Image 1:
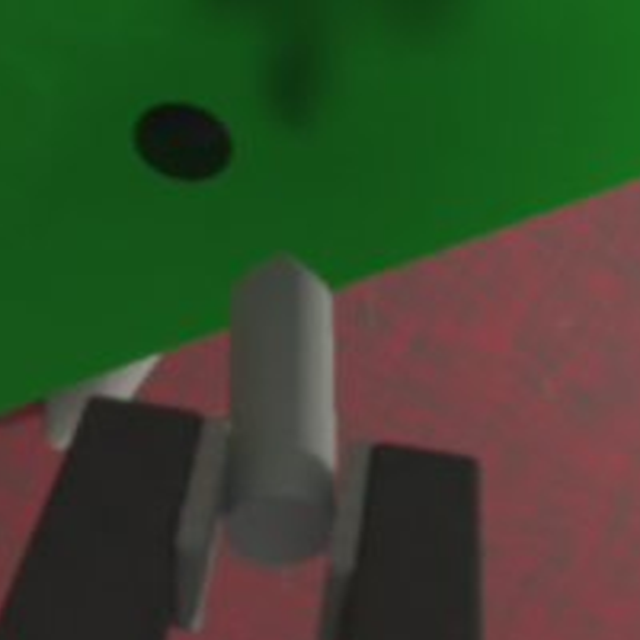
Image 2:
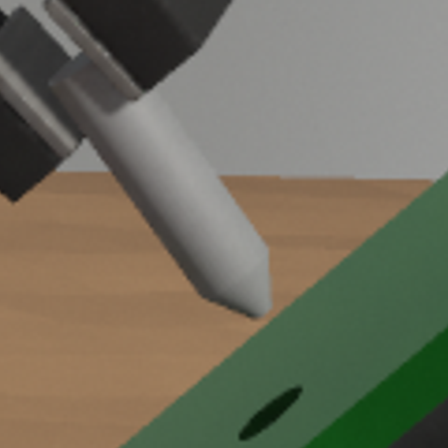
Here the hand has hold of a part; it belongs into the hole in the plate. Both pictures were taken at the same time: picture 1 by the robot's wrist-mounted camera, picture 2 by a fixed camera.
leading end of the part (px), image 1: [281, 263]
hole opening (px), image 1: [183, 142]
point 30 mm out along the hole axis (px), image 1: [148, 348]
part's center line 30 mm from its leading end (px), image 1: [279, 487]
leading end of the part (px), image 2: [263, 313]
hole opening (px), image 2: [270, 413]
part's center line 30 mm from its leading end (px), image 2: [109, 96]
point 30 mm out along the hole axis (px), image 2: [110, 214]
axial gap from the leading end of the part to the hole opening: 11.7 mm
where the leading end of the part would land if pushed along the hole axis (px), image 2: [324, 391]
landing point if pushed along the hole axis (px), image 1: [289, 189]
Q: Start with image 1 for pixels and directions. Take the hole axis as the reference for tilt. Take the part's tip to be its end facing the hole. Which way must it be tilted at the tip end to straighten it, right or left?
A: right
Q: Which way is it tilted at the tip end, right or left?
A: left
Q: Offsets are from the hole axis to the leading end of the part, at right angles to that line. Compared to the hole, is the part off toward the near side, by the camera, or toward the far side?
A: Toward the far side, 3.4 mm.
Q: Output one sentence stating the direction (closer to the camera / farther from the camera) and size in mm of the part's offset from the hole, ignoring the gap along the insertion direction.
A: The part is 3.4 mm farther from the camera.
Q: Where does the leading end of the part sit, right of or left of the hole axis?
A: right
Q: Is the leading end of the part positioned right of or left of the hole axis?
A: right
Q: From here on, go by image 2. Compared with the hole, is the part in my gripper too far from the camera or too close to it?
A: It's too close to the camera.
